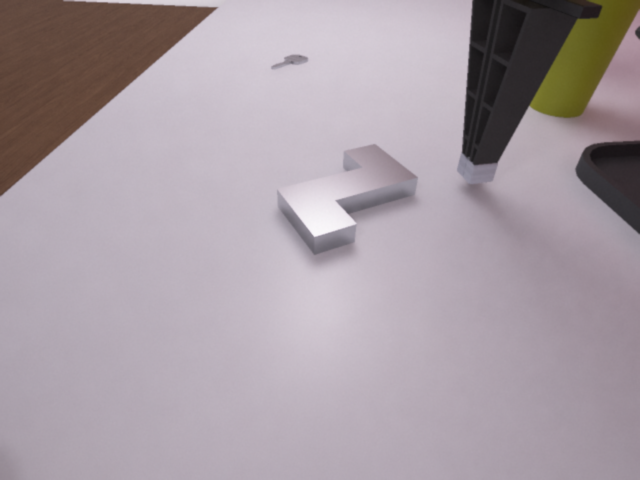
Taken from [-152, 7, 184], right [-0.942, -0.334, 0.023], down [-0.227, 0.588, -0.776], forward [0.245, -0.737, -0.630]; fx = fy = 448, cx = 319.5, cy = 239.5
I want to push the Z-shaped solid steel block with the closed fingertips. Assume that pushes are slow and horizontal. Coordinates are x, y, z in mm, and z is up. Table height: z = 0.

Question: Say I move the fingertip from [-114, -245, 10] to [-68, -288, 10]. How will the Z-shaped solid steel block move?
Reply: It slides, and turns counterclockwise by about 35° (seen from above).
